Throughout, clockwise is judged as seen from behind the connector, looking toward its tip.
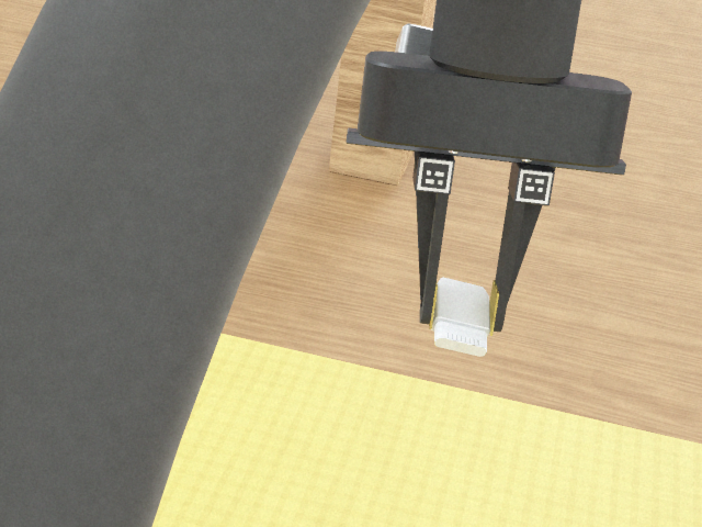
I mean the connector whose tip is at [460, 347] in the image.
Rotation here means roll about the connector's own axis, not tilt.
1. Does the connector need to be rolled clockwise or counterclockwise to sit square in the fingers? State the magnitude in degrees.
10° clockwise
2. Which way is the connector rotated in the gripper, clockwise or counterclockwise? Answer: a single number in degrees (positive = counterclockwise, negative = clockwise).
10
